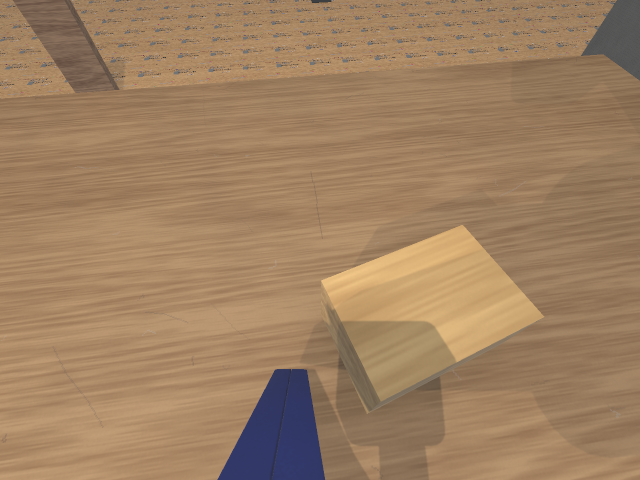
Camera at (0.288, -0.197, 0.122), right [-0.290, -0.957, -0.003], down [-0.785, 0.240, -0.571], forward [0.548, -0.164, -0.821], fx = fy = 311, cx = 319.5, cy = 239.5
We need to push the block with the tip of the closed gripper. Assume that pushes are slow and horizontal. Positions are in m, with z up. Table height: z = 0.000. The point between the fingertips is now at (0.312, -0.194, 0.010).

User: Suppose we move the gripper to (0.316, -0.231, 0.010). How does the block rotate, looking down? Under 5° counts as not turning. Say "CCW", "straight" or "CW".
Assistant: straight
